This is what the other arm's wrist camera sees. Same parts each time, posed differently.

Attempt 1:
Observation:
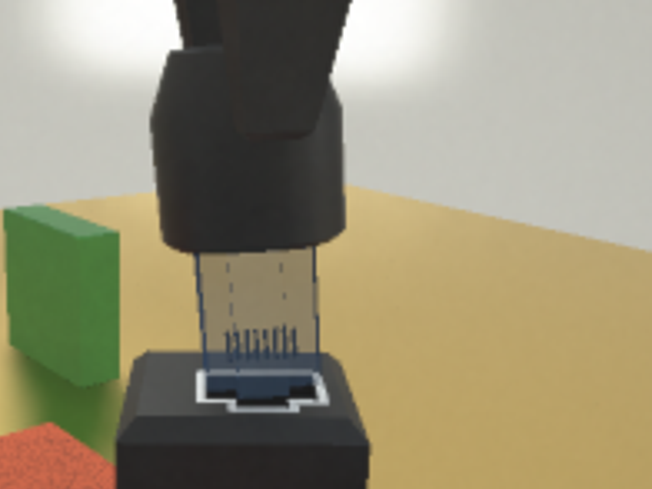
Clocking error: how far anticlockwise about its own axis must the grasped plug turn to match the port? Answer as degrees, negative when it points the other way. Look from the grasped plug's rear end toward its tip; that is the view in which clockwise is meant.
2
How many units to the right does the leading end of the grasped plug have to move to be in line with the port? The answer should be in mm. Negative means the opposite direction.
-0.2
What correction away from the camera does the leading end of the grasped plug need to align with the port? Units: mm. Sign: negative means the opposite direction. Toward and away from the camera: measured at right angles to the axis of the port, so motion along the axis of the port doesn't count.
4.4
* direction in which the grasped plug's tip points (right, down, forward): [0.07, 0.94, 0.34]
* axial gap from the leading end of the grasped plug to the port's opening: 3.0 mm

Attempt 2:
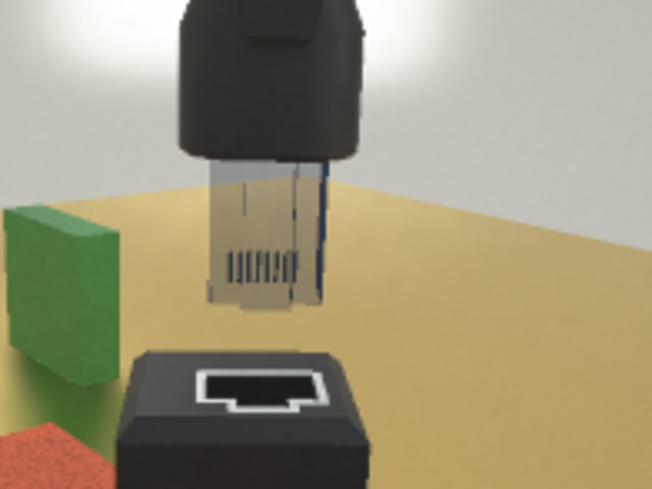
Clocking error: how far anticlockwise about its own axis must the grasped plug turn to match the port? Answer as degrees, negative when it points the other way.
0
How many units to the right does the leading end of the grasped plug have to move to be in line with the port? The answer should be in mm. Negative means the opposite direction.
0.0
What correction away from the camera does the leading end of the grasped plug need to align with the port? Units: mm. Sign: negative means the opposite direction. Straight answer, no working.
0.0
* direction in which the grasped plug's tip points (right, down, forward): [-0.02, 0.95, 0.31]
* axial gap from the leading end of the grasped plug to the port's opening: 10.4 mm

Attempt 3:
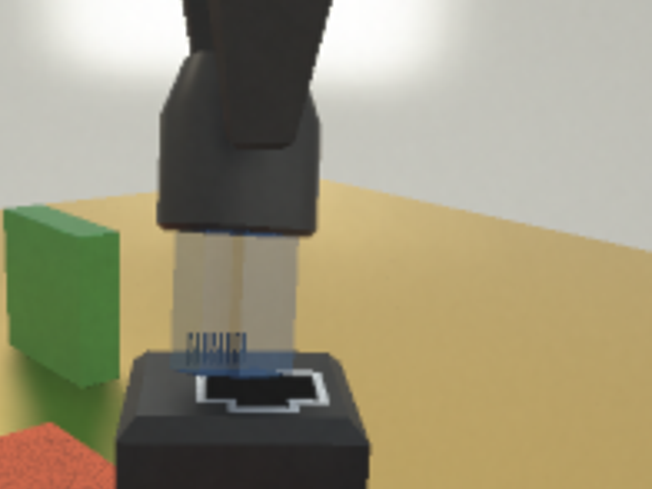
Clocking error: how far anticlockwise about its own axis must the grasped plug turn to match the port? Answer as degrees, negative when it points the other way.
-30
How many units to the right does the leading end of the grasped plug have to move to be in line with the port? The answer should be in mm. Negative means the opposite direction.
3.2
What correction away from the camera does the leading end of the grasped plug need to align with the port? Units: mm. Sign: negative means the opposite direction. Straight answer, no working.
0.2
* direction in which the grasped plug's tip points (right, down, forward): [-0.04, 1.00, 0.04]
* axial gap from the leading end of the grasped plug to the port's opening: 1.7 mm

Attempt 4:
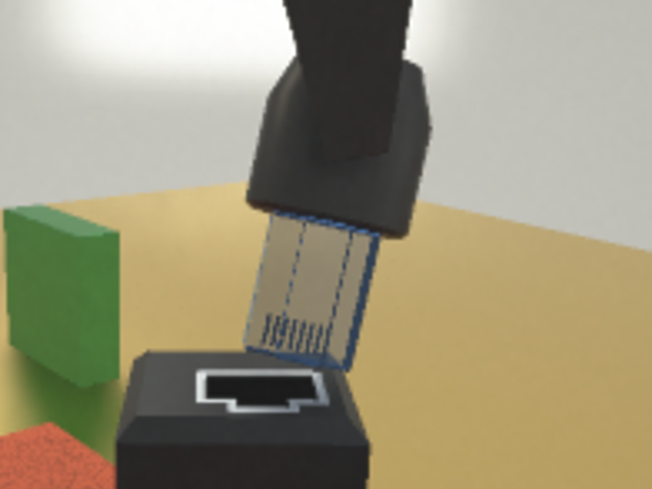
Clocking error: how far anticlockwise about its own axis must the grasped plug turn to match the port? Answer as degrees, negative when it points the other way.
2
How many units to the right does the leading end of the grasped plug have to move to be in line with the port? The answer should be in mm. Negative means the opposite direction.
-3.6
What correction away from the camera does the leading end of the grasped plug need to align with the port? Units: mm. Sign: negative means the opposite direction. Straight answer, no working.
-1.4
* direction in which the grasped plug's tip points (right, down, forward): [-0.21, 0.98, 0.05]
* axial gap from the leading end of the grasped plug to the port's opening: 3.0 mm

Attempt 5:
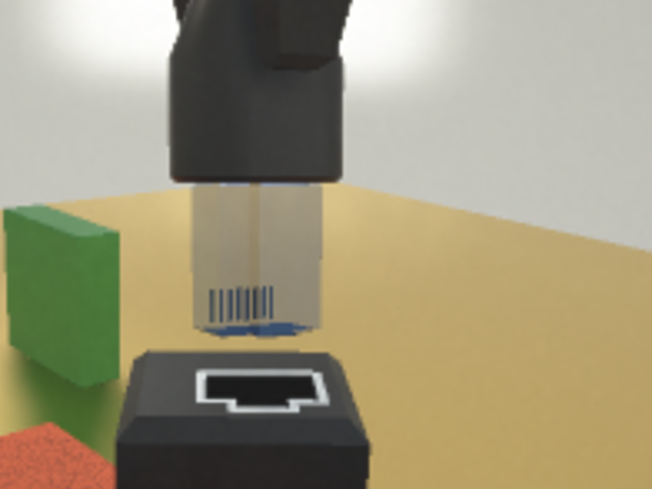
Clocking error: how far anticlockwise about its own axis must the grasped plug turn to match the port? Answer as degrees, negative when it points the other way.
-24
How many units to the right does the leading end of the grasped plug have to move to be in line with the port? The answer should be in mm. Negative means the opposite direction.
0.6
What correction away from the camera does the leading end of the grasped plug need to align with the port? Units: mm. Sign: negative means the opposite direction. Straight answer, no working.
2.7
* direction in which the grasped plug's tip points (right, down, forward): [0.00, 0.99, 0.13]
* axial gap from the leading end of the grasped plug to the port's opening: 7.6 mm

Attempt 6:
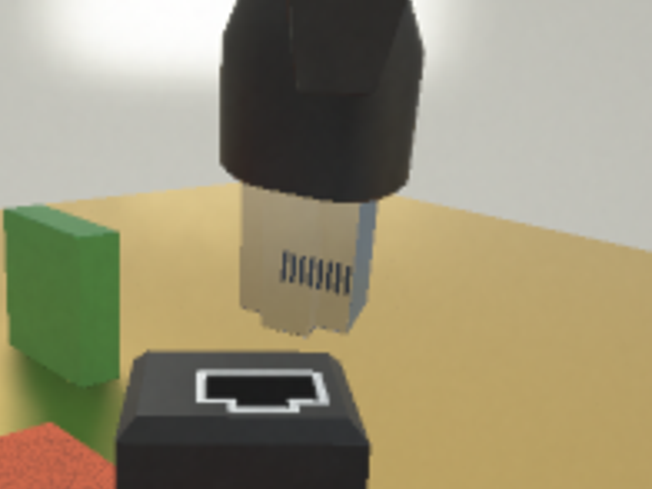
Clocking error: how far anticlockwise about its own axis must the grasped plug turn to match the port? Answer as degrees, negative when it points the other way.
25
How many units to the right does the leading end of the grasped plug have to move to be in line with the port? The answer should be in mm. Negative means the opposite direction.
-4.2
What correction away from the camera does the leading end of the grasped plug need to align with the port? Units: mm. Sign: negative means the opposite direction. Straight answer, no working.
2.4
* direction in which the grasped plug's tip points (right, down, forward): [-0.02, 0.85, 0.53]
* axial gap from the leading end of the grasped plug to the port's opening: 10.1 mm

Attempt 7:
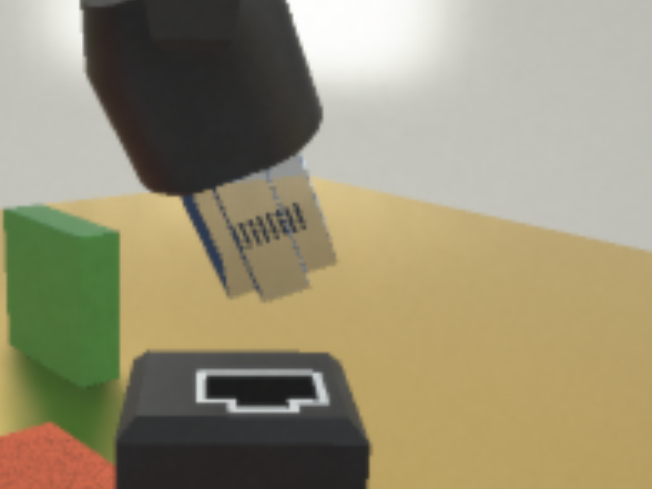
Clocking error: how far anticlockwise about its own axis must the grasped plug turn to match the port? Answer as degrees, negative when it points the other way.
-1
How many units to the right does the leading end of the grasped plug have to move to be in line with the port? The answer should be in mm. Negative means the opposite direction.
-1.5
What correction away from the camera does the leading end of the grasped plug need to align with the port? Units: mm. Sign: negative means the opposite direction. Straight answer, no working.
0.9
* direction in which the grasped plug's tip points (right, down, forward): [0.33, 0.69, 0.65]
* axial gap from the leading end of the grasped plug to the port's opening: 14.3 mm

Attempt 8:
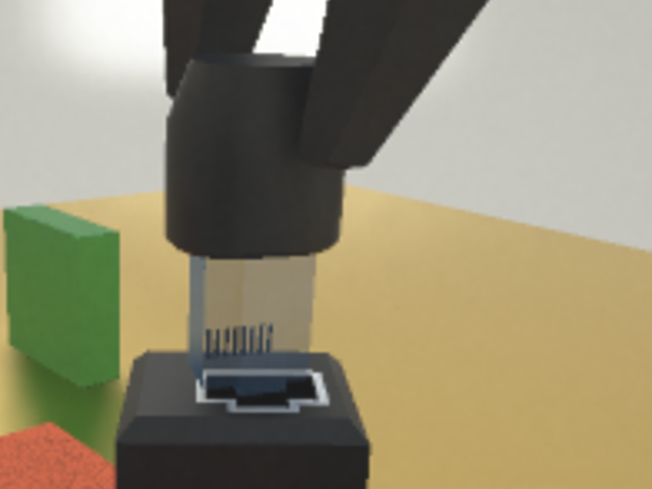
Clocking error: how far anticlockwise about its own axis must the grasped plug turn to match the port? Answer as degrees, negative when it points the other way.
-15
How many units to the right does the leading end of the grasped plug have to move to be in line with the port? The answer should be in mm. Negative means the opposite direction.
1.5
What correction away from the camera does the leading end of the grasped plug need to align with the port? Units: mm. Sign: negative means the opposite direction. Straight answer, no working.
0.1
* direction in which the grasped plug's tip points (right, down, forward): [-0.04, 0.93, 0.38]
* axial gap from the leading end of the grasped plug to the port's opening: 1.7 mm
